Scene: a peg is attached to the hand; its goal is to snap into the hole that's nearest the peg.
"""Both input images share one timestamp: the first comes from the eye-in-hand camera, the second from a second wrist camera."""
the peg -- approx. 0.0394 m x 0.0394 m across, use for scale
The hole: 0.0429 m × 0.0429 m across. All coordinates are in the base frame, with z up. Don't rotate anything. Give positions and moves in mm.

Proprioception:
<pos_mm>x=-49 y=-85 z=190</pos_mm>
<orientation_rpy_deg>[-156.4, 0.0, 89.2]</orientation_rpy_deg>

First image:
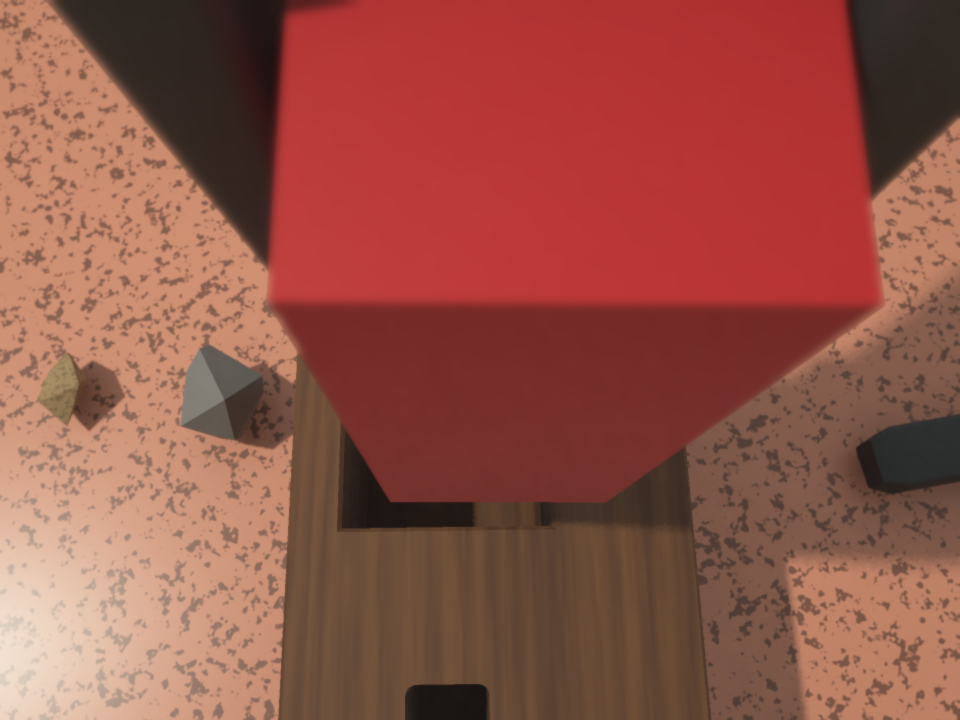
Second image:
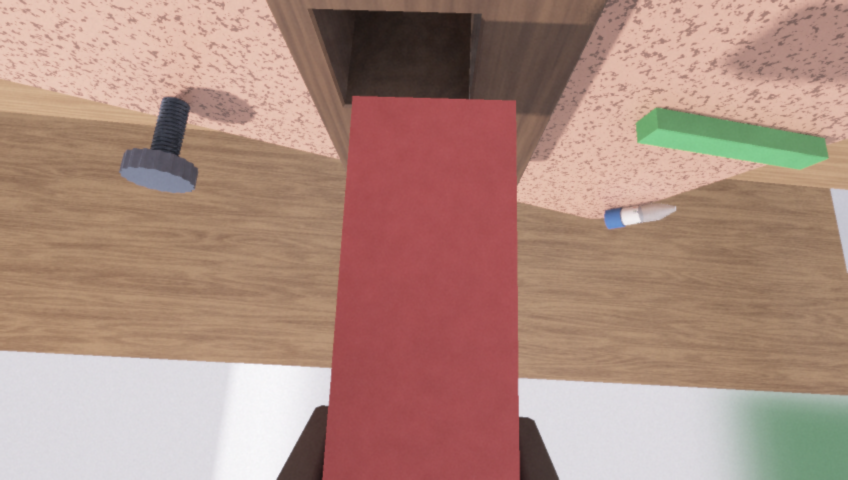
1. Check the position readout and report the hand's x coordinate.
-49 mm
